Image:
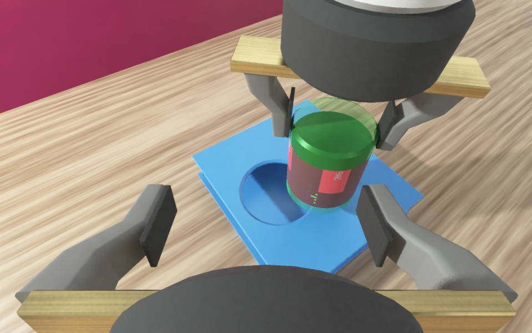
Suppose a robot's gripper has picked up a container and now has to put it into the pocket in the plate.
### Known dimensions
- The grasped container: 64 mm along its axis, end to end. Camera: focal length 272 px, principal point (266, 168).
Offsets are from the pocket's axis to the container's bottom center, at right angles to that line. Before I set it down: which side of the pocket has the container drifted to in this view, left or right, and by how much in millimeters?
Right, 31.9 millimeters
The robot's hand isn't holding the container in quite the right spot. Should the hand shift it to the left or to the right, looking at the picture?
It should shift it to the left.
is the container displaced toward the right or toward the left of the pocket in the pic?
toward the right
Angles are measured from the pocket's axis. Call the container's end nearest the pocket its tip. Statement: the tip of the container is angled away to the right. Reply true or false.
true
